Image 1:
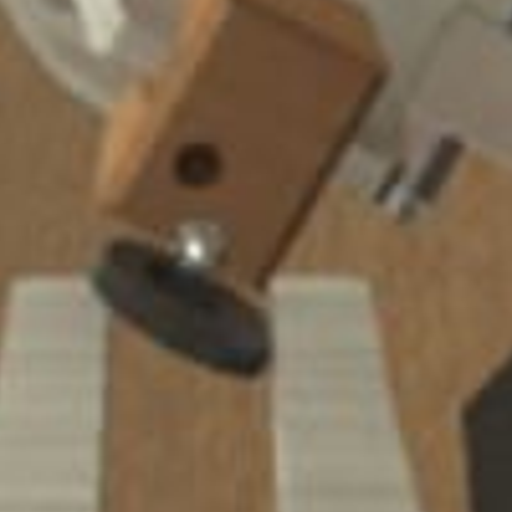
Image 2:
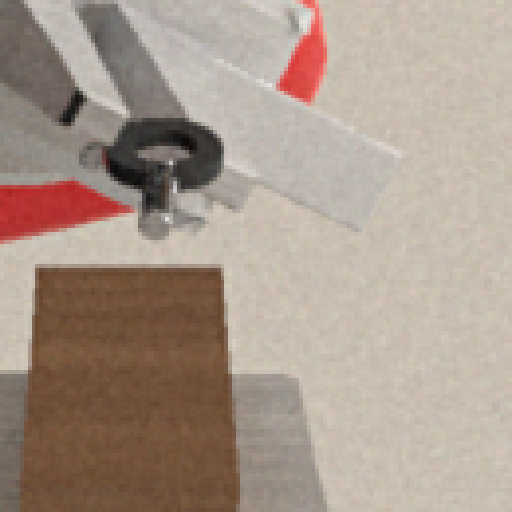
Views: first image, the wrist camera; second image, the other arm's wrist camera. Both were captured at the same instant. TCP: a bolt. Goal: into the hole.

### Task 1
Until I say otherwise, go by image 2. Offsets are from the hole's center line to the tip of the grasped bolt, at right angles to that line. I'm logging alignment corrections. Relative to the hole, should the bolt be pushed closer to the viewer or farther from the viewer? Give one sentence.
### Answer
It should be pushed farther from the viewer.

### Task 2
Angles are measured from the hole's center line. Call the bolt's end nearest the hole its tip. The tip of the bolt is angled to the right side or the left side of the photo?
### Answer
It is angled to the left side.

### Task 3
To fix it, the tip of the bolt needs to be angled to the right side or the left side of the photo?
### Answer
It needs to be angled to the right side.

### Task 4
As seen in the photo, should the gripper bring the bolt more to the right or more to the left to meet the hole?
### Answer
It should bring it more to the left.

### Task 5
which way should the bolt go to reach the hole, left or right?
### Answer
left

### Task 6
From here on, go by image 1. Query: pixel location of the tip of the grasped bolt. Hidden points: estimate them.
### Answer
(200, 245)

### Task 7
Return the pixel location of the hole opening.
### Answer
(199, 167)

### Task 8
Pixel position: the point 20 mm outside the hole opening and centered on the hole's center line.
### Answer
(200, 228)

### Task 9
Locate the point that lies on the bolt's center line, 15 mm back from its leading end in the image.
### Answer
(186, 299)

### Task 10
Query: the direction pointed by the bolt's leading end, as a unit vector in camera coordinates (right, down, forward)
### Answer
[0.09, -0.12, 0.99]

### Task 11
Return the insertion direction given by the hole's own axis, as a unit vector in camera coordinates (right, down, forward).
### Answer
[0.01, -0.14, 0.99]

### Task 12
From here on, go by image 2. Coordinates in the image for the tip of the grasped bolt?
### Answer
(155, 227)

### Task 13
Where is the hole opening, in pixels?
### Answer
(152, 391)

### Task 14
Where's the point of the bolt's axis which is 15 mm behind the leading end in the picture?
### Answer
(162, 160)

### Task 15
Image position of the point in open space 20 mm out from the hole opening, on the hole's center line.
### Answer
(150, 276)

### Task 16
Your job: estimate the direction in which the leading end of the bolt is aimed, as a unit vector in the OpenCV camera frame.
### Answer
[-0.06, 0.45, -0.89]

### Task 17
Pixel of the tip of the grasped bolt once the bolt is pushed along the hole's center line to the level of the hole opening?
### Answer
(159, 384)

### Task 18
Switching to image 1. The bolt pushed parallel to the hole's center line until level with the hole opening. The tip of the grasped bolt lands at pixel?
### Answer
(198, 155)

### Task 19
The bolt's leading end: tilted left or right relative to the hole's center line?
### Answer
right
